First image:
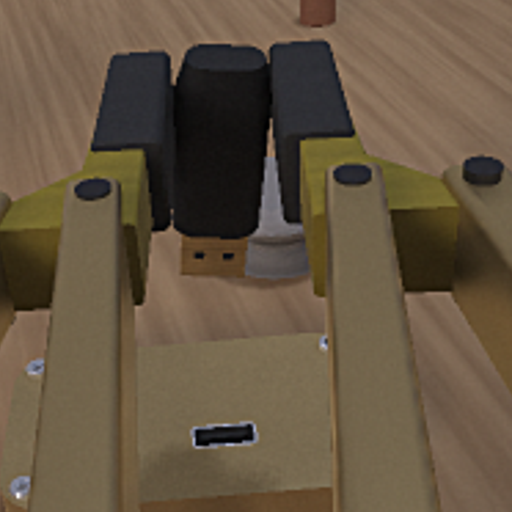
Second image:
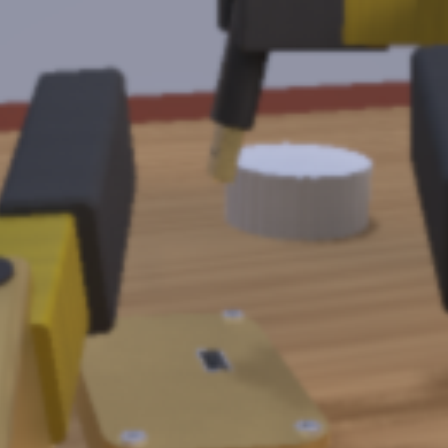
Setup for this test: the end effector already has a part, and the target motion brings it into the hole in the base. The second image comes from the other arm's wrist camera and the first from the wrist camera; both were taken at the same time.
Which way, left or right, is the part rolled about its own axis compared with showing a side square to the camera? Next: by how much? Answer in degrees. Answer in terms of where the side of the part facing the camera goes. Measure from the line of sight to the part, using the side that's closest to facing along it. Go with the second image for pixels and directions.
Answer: Unclear from this view: somewhere between 6 degrees right and 36 degrees right. A closer look or another angle would help.

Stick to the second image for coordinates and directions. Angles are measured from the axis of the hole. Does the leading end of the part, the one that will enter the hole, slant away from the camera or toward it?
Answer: toward

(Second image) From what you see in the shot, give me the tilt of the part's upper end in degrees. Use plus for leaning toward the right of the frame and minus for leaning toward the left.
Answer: 10°

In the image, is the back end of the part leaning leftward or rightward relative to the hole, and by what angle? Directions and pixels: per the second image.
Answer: Rightward, 10°
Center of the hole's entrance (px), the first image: (224,435)
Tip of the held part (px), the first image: (212,268)
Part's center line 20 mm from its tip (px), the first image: (217,189)
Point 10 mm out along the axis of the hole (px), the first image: (221,400)
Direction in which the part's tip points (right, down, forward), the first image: [-0.01, 0.74, 0.68]
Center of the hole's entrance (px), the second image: (213,360)
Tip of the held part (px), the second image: (219,178)
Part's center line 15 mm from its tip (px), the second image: (233,111)
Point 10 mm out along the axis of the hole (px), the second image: (215,319)
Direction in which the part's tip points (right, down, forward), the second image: [-0.21, 0.96, 0.18]
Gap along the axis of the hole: 0.043 m
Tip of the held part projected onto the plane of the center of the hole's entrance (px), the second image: (213,360)
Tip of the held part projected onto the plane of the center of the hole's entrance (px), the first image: (224,435)
